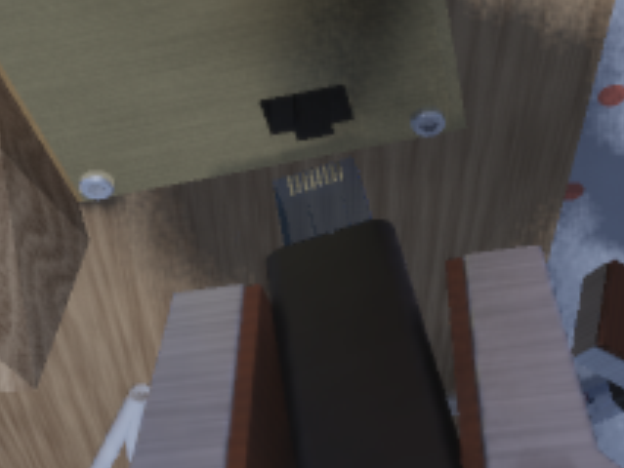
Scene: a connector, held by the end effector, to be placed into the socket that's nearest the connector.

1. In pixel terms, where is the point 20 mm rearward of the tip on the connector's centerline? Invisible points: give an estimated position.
[344, 296]
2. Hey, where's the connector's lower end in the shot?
[318, 182]
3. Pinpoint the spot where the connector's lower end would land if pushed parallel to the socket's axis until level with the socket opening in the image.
[316, 146]
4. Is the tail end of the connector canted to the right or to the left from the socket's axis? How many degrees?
7° right
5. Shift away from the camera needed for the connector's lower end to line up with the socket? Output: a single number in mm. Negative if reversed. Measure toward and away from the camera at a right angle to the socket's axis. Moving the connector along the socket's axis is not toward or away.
-7.4
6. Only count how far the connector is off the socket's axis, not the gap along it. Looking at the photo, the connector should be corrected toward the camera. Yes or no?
Yes
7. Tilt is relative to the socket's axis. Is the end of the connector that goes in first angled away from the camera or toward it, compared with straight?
away
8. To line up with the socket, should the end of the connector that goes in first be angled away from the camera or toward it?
toward
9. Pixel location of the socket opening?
[307, 110]
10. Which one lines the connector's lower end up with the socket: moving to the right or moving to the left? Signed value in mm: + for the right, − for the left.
-1.1
